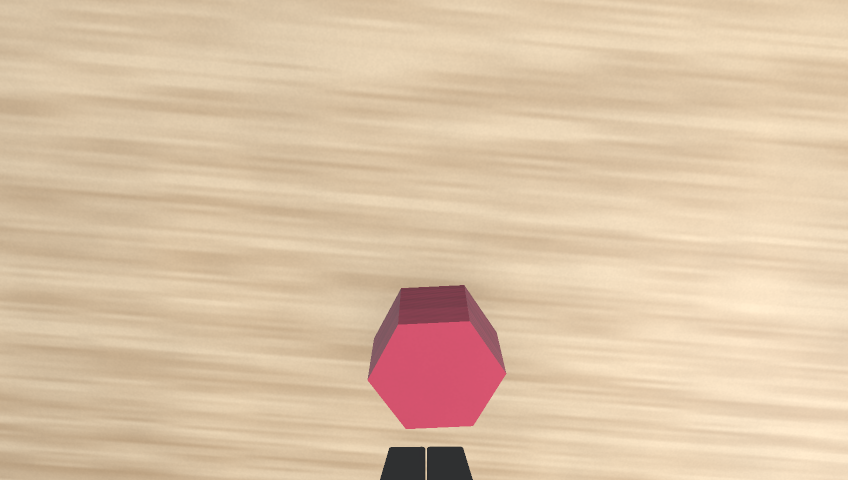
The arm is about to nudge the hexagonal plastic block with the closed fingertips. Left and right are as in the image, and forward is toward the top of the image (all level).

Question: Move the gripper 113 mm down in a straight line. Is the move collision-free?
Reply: No
